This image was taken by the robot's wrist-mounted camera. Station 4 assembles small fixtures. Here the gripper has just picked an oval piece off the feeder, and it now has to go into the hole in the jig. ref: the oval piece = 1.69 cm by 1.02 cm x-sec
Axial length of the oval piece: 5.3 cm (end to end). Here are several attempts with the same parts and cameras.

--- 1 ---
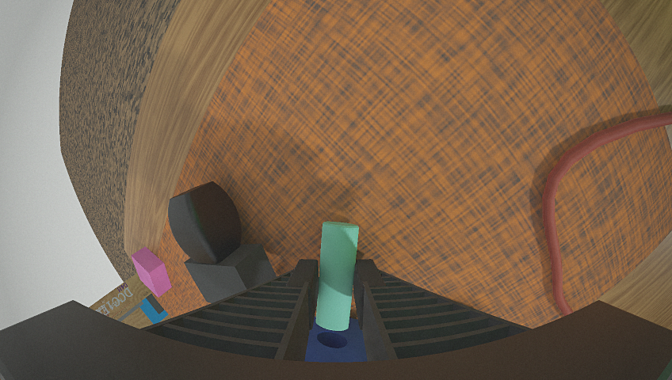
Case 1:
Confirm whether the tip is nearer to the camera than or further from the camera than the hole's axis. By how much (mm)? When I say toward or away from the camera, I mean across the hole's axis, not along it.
0 mm

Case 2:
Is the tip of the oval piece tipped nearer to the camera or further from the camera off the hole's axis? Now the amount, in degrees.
nearer, 21 deg

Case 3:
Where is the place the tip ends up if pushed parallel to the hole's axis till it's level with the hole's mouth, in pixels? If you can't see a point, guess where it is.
(331, 339)

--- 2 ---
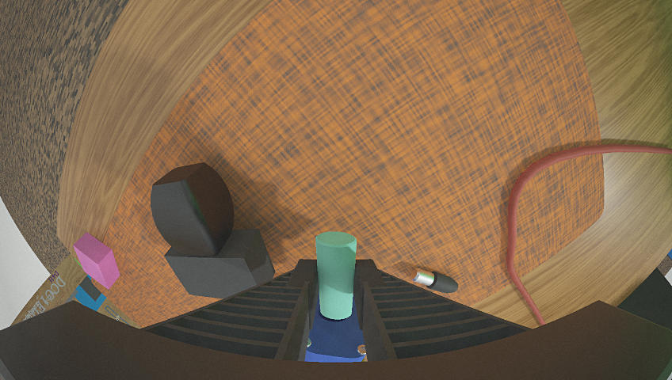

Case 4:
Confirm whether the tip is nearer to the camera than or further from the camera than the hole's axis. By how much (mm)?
nearer, 5 mm

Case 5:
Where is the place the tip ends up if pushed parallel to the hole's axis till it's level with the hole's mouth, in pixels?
(332, 321)

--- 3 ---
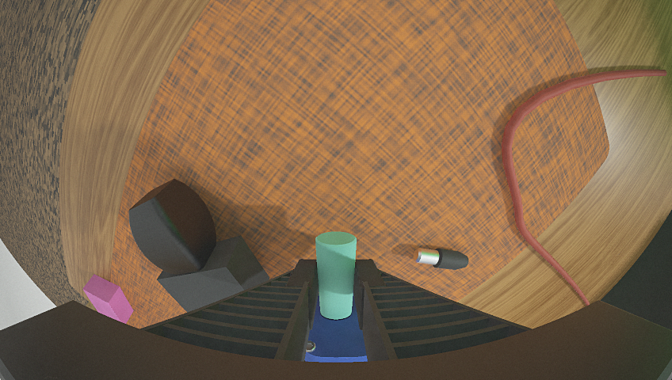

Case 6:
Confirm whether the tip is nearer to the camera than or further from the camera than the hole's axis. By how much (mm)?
0 mm

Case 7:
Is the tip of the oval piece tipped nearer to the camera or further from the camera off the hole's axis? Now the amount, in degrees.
0 deg

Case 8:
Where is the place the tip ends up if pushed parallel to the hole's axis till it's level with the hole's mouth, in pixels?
(335, 312)

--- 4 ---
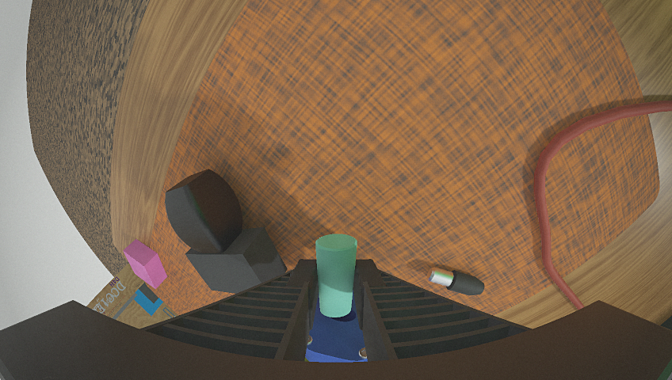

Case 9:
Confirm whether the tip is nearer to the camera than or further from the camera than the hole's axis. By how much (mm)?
nearer, 1 mm

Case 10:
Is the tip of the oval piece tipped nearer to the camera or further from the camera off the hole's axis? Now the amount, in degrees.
further, 2 deg

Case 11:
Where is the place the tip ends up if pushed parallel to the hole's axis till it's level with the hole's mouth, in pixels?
(335, 314)

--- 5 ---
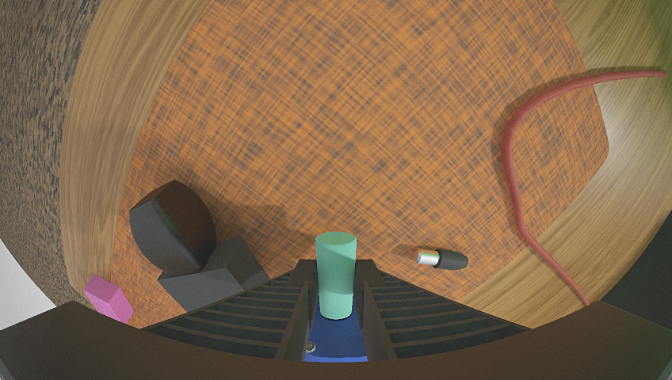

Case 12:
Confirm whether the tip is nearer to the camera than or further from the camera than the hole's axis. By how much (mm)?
0 mm

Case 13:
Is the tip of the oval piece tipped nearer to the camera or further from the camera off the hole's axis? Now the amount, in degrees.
0 deg

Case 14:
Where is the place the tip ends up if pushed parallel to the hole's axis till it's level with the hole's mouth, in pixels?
(335, 312)

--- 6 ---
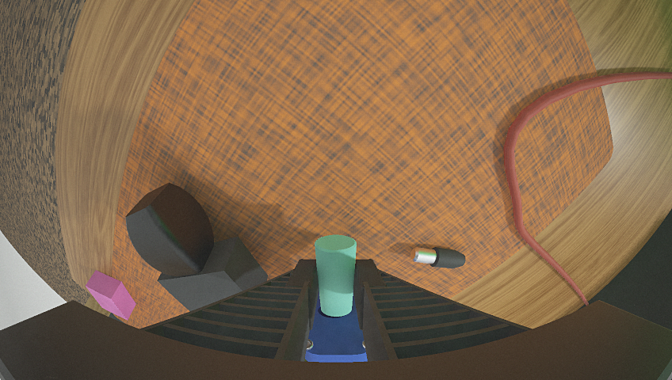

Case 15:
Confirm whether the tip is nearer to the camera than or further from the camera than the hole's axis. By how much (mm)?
0 mm

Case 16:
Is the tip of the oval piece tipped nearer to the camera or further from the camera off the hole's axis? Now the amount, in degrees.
0 deg

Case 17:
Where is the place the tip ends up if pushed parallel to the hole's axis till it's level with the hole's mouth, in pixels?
(336, 310)

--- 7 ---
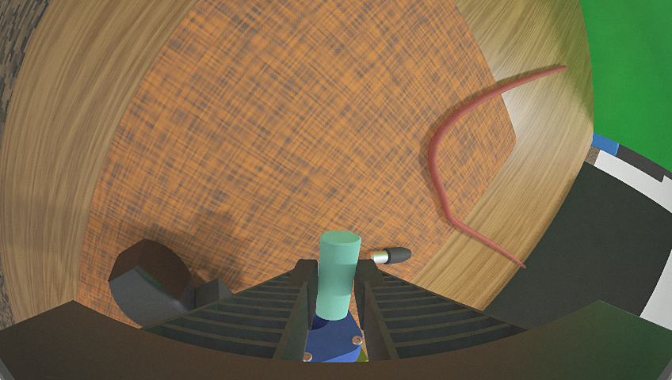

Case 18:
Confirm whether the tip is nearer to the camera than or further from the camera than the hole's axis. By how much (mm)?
nearer, 8 mm

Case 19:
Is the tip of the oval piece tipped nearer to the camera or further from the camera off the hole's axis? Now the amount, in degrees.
nearer, 1 deg

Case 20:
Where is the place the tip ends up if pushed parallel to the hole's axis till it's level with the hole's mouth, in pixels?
(331, 332)

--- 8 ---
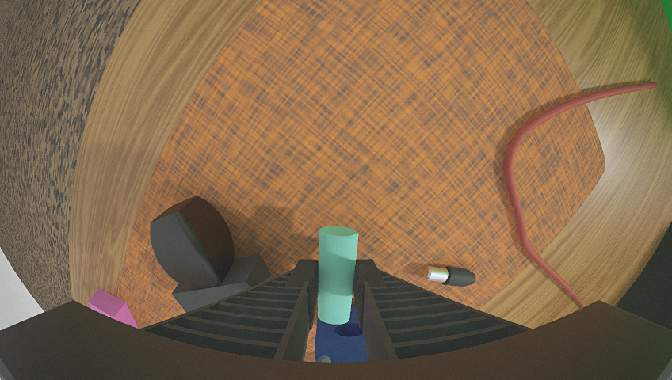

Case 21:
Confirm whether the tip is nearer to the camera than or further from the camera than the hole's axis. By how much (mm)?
0 mm

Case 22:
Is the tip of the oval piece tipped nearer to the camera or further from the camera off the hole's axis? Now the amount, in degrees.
nearer, 3 deg

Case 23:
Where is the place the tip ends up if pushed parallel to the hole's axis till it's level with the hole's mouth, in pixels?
(333, 329)
